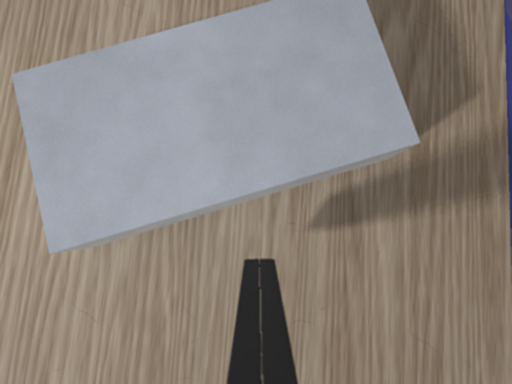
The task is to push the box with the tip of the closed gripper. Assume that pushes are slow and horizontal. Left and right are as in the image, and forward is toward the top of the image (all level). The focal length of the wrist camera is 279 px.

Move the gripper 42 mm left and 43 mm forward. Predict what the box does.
It slides, and turns clockwise by about 15° (seen from above).

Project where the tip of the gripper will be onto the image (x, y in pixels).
(169, 173)

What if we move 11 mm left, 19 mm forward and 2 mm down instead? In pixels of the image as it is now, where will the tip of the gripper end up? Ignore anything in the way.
(236, 223)
